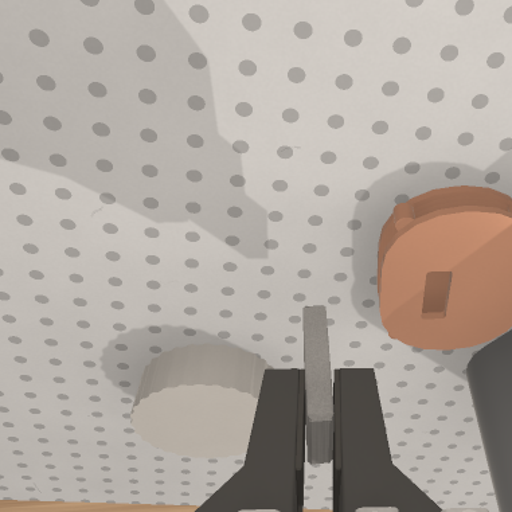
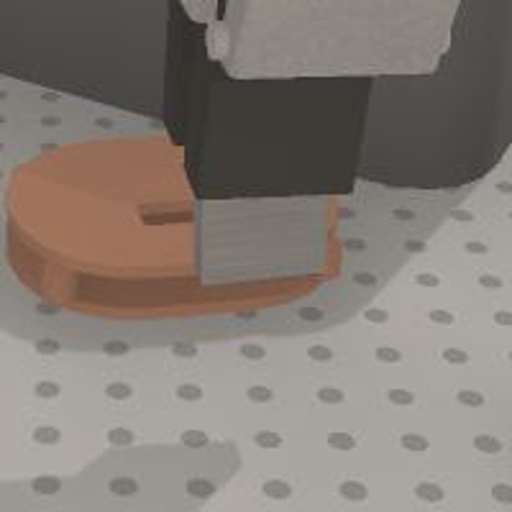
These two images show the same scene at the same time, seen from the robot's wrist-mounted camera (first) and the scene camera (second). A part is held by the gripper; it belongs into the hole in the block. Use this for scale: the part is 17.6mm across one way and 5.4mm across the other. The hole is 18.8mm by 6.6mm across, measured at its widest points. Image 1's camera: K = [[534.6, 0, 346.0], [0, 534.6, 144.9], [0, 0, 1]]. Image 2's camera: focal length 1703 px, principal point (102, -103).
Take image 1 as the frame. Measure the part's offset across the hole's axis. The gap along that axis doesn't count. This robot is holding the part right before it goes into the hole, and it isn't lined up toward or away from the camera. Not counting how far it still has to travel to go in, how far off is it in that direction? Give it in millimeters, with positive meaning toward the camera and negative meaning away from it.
+3.2 mm

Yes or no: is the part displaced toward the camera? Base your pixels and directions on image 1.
Yes

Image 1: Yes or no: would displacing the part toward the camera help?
No

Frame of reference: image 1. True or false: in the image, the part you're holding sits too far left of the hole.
True

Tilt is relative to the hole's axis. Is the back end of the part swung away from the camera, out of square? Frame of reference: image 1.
No

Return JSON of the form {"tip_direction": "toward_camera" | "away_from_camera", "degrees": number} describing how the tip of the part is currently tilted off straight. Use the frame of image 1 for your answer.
{"tip_direction": "away_from_camera", "degrees": 2.4}

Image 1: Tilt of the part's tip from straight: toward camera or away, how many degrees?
Away, 2.4°

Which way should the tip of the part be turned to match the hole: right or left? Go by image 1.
Right

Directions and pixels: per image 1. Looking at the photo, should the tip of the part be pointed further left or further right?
It should be pointed further right.

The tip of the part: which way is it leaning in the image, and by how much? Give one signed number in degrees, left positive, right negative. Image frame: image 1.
3.3°

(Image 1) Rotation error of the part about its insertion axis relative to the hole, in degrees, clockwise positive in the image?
+2.4

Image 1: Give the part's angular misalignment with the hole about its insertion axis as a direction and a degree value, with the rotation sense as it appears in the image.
clockwise 2.4 deg

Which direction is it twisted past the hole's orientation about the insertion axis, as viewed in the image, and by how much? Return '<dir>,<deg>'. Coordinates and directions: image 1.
clockwise,2.4
